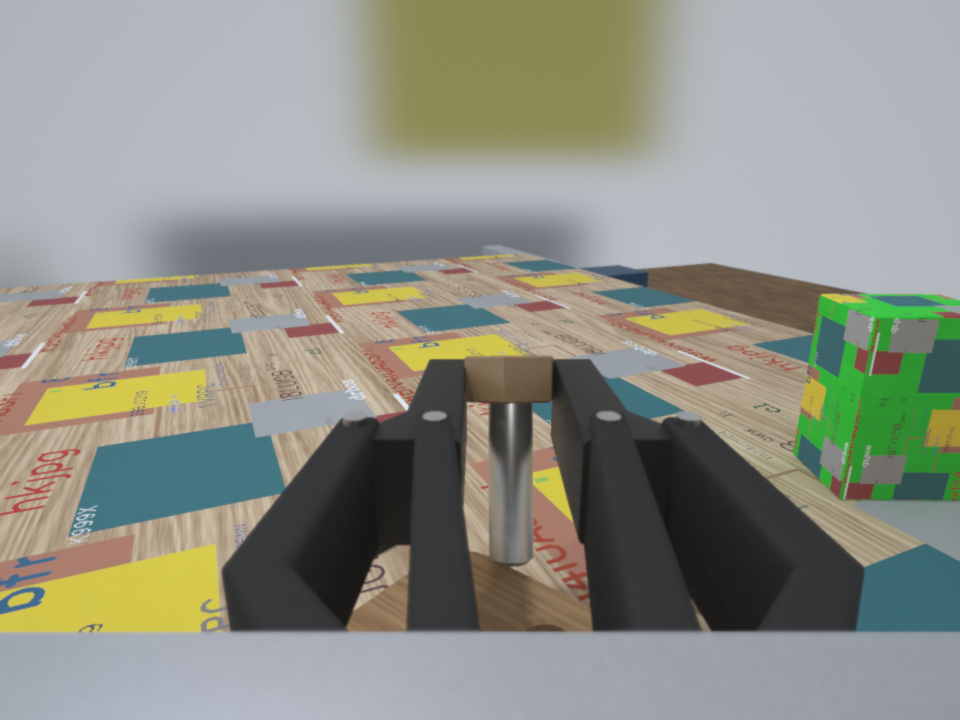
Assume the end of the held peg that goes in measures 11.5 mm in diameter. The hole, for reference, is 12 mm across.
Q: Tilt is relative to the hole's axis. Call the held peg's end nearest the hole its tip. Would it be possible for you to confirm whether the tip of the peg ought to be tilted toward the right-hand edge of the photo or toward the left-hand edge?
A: It ought to be tilted toward the left-hand edge.

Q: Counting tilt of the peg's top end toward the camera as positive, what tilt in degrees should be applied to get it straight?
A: 18°

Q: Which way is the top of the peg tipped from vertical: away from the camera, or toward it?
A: away

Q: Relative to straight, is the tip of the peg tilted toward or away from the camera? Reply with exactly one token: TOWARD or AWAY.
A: TOWARD

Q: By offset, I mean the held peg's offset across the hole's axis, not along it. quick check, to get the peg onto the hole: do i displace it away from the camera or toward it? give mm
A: toward the camera, 24.9 mm

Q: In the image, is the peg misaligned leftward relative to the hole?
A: Yes
